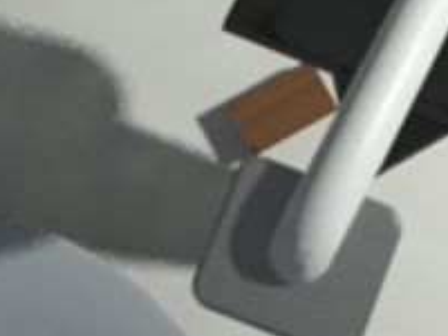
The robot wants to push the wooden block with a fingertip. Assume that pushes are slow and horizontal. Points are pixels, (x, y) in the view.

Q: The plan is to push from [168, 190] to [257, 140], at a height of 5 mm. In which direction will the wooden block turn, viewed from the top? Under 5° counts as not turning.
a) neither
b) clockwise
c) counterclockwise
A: c
